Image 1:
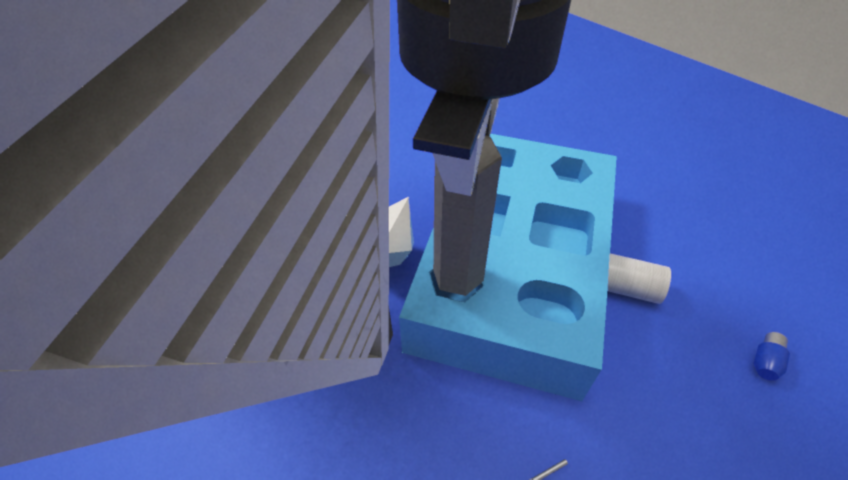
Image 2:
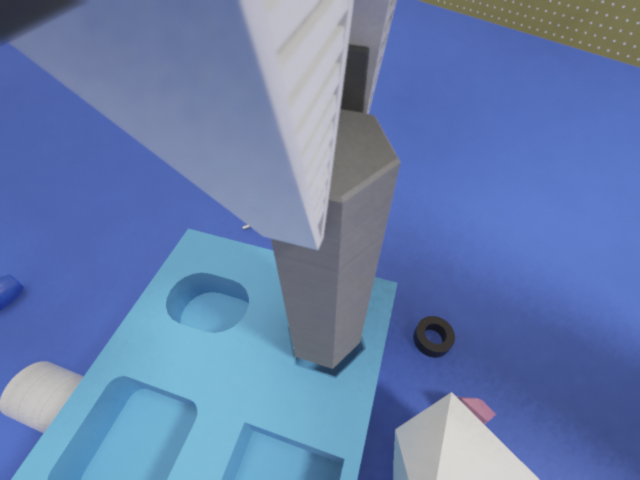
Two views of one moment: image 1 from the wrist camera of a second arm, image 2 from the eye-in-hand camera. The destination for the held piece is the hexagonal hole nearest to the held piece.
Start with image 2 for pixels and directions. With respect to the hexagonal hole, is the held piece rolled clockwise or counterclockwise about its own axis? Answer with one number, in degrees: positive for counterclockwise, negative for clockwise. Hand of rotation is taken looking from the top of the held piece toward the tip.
0
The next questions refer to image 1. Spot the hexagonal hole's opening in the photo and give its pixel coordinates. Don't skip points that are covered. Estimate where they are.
(456, 278)
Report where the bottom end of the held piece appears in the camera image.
(458, 275)
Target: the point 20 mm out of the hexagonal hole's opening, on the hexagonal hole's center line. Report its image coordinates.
(457, 261)
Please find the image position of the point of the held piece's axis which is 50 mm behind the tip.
(461, 227)
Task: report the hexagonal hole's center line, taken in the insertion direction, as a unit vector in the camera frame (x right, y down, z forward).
[0.00, 0.64, 0.76]
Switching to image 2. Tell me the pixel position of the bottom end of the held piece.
(323, 332)
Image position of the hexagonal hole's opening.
(325, 336)
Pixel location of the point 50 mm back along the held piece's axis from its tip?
(323, 279)
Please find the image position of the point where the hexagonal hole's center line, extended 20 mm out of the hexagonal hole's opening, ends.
(325, 319)
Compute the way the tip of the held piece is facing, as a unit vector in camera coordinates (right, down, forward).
[0.01, 0.60, 0.80]
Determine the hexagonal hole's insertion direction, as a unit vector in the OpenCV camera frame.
[0.01, 0.61, 0.80]
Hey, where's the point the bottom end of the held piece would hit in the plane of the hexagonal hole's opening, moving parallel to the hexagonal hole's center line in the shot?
(323, 335)
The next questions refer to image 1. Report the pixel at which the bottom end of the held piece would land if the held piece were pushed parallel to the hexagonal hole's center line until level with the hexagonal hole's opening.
(457, 279)
